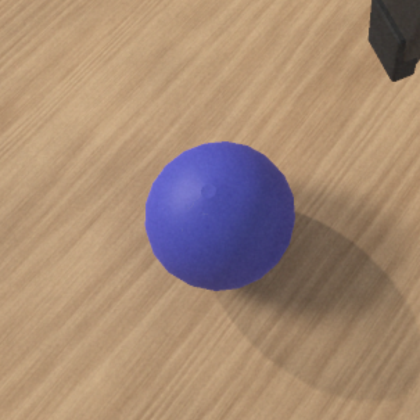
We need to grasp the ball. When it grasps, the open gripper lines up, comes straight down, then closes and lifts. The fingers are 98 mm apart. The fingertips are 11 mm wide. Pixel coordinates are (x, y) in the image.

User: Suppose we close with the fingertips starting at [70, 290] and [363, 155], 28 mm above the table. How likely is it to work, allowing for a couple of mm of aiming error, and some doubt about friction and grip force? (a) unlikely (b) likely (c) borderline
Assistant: b
